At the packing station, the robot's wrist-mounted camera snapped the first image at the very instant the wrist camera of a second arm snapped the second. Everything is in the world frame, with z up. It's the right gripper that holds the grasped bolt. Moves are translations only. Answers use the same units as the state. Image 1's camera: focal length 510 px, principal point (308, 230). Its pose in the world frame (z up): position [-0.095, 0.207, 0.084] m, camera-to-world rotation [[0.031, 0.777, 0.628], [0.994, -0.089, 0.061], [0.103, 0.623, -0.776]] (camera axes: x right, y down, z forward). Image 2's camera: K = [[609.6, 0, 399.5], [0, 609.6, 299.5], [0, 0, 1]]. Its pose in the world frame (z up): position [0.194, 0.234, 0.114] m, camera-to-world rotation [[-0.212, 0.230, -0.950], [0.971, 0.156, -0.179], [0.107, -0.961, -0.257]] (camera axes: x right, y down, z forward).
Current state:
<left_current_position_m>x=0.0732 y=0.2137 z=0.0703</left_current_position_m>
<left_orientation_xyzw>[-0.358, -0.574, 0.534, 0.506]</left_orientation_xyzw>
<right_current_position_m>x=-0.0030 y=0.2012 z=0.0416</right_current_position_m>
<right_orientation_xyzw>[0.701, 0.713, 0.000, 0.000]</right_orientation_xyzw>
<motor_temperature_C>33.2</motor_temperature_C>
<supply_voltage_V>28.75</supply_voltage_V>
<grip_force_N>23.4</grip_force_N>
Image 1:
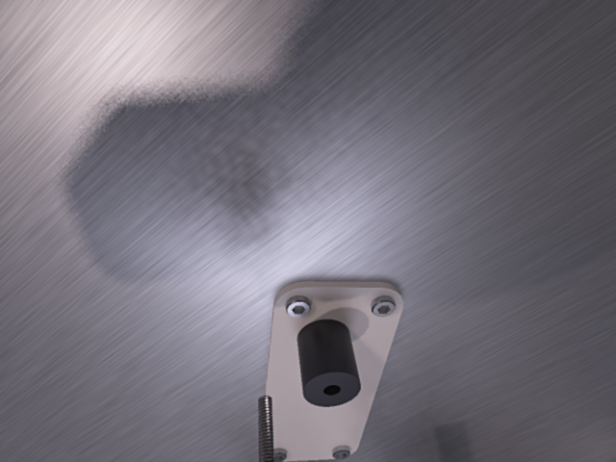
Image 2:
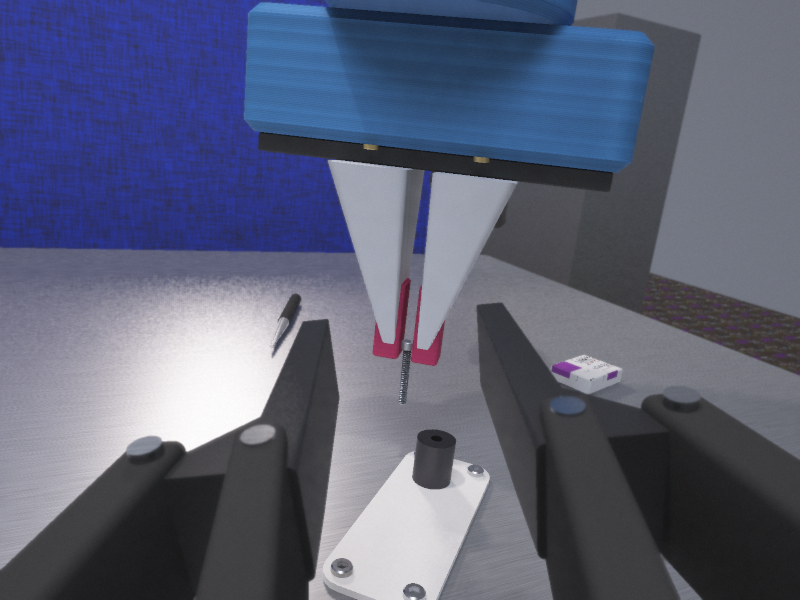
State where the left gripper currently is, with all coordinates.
x=0.0732 y=0.2137 z=0.0703
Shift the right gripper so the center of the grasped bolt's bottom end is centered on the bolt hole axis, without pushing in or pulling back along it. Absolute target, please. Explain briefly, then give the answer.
Now at x=-0.0030 y=0.2012 z=0.0416
Move by x=0.0090 y=0.0147 z=0.0000
x: -0.0030 + 0.0090 = 0.0060
y: 0.2012 + 0.0147 = 0.2159
z: 0.0416 + 0.0000 = 0.0416
Answer: x=0.0060 y=0.2159 z=0.0416
